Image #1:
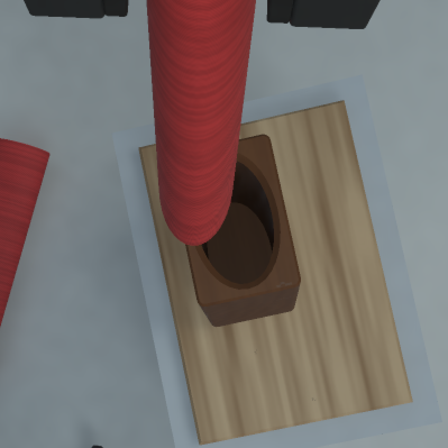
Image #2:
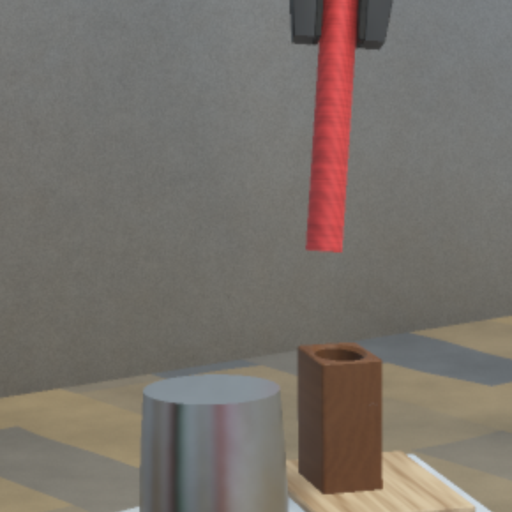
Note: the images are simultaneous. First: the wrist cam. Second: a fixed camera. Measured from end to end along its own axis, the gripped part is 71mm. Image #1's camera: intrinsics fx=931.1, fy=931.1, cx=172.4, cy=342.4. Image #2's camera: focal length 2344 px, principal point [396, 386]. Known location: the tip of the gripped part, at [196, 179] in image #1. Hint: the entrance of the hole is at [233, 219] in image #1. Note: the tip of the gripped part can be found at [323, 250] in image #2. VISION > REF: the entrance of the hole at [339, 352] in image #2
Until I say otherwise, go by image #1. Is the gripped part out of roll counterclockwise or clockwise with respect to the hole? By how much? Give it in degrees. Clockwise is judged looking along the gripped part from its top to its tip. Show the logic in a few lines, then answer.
Across its tip, its midline runs from [159, 178] to [233, 181]
Matched to the hole, that would run from [159, 186] to [232, 173]
So it's rolled about 14° clockwise
So: clockwise, 14°
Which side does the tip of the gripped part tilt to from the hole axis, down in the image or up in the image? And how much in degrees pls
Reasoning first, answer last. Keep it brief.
Tip at [196, 179]
30 mm back along its center line: [199, 52]
If it were straight, that would be at [172, 103]
The difference has a component of 51.4 px up in the image
At about 10.01 px/mm, that's 51.4 / 10.01 = 5.1 mm
Its top leans asin(5.1 / 30) = 10° that way, so its tip points down in the image
So: down, 10°
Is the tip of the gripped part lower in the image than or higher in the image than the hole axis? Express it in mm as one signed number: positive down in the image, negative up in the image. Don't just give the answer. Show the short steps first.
Tip at [196, 179], hole at [233, 219]
Gap along the axis ≈ 27.4 mm
Pushed straight in, it lands at [209, 223]
Its miss has a component of 2.9 px down in the image
Scale that way ≈ 6.25 px/mm
Offset = 2.9 / 6.25 = 0.5 mm
So: 0.5
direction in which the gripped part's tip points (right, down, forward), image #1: [0.01, 0.25, 0.97]
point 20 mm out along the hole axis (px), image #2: [338, 278]
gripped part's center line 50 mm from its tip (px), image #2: [336, 59]
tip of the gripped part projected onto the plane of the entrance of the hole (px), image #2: [324, 353]
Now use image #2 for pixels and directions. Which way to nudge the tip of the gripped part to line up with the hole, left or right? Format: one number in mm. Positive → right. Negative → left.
3.8
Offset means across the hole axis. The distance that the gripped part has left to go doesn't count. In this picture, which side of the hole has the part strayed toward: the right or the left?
It has strayed toward the left.
